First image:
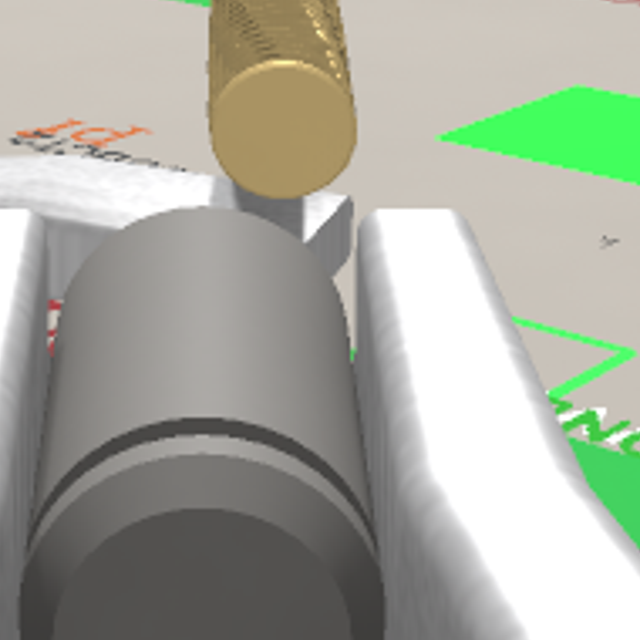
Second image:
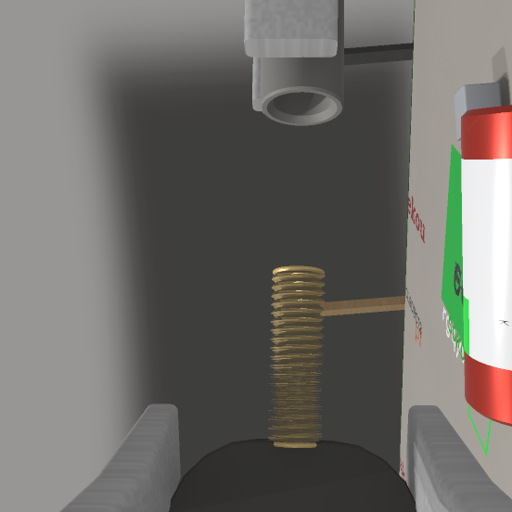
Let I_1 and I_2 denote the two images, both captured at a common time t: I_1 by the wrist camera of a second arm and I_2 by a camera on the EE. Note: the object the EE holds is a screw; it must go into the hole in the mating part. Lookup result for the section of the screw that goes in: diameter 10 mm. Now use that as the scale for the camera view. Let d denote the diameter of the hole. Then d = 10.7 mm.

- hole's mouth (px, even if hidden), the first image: [202, 339]
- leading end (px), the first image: [283, 132]
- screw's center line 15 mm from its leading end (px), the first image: [277, 54]
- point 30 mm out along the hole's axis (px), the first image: [202, 133]
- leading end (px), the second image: [298, 270]
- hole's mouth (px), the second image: [301, 108]
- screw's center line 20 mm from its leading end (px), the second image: [296, 380]
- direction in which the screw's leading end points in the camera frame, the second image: [0.02, -0.99, 0.16]
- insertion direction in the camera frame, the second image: [0.01, -0.99, 0.16]
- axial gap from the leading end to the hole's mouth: 29.3 mm
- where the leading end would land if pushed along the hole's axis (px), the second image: [300, 121]
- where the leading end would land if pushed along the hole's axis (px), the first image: [302, 334]
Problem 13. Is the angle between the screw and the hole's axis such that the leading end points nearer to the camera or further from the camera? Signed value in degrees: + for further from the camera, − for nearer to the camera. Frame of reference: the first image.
0.6
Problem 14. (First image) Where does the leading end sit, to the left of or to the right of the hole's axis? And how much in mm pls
5.3 mm right
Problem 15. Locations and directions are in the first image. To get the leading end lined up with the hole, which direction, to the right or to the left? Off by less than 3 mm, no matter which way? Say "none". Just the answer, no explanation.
left
